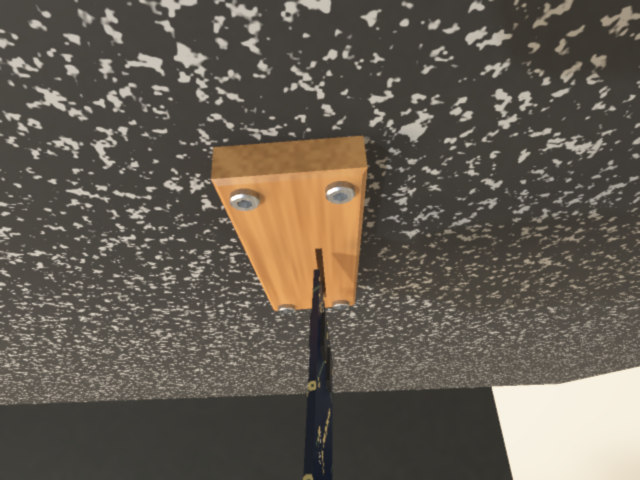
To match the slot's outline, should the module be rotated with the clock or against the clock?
with

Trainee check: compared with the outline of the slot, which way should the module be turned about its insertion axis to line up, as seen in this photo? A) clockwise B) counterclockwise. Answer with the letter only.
A

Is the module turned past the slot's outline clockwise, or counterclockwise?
counterclockwise

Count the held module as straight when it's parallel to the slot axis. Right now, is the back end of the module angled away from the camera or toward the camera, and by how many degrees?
Toward the camera, 23 degrees

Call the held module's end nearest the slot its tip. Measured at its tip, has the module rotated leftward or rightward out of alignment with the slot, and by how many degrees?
Rightward, 4°

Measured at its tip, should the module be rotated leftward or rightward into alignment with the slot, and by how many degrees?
Leftward, 4°

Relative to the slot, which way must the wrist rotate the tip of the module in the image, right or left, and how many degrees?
Left, 4 degrees

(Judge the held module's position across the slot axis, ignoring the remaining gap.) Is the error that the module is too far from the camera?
No

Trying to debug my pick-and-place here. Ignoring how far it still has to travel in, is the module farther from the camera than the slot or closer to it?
Closer

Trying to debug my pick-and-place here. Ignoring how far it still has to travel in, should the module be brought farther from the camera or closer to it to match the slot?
Farther
